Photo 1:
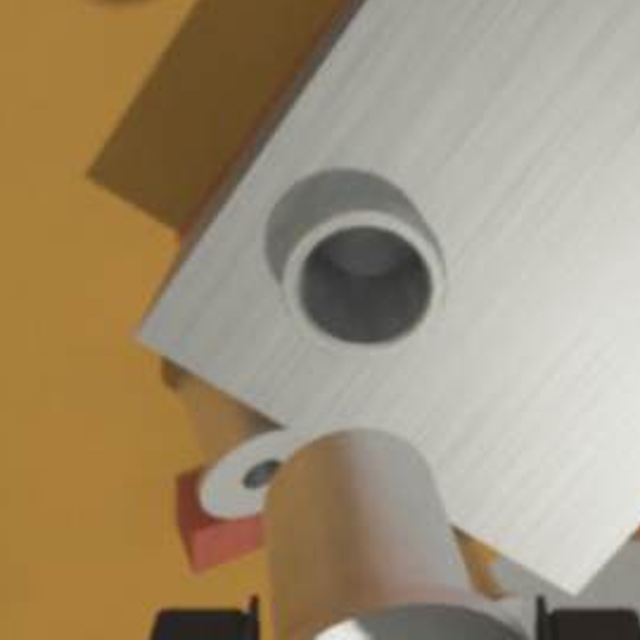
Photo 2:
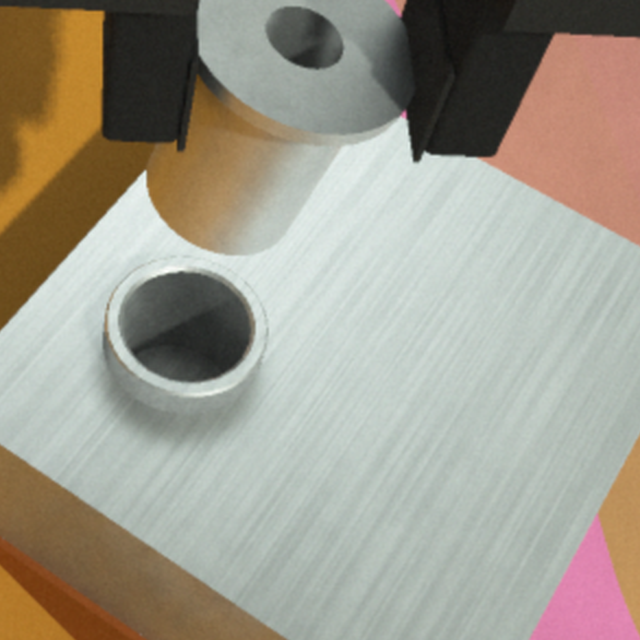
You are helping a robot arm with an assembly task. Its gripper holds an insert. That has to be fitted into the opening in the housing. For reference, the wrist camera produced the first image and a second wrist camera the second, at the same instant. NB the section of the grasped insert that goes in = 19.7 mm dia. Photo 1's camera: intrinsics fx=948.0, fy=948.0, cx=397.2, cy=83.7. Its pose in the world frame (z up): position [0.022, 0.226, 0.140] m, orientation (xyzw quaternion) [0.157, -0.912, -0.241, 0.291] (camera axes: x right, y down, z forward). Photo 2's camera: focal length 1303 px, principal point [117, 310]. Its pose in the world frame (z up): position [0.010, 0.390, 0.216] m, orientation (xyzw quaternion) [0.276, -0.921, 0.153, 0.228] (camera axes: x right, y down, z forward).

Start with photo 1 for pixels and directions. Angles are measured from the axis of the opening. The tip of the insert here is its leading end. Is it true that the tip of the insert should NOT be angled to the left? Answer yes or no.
yes
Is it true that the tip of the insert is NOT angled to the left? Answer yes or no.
no
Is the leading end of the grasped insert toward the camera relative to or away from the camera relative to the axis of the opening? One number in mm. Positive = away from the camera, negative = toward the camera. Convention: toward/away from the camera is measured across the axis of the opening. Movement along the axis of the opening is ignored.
5.3
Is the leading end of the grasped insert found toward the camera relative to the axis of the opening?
no
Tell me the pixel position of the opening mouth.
[363, 288]
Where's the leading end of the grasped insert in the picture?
[350, 503]
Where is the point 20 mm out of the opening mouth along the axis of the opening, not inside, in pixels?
[358, 361]
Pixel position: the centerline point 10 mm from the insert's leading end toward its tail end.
[364, 570]
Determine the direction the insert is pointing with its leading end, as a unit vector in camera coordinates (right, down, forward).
[-0.20, -0.27, 0.94]
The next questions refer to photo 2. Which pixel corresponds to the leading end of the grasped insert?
[220, 190]
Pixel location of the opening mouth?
[187, 322]
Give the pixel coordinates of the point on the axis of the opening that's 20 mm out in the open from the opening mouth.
[202, 249]
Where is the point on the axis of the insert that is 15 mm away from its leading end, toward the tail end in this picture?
[262, 115]
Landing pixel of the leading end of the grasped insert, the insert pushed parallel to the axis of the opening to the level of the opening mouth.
[186, 352]
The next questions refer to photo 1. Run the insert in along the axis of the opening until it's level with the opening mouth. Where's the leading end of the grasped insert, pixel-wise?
[362, 319]
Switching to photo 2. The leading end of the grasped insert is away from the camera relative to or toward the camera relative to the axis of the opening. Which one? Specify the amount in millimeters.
5.2 mm toward
